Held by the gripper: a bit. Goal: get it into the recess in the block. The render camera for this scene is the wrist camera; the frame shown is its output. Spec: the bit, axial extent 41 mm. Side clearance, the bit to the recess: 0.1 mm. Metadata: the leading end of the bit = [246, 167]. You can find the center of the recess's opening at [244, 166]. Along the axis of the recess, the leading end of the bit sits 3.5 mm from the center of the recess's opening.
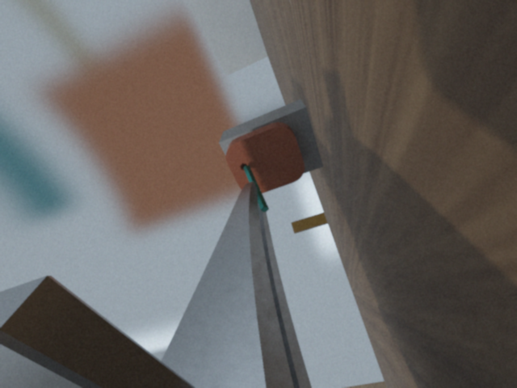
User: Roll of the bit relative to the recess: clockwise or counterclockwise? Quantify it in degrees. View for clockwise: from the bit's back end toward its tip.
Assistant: Unclear from this view: probably between 16° clockwise and 19° counterclockwise. I'd look again from closer, or from another side.
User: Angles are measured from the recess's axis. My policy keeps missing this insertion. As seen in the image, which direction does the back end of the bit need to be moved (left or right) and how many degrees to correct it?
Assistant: Left, 18 degrees
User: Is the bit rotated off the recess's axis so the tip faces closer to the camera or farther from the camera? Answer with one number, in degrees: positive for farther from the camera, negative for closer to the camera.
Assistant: -9
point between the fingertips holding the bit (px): [255, 193]
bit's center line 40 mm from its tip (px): [264, 208]
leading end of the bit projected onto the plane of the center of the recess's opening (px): [246, 165]
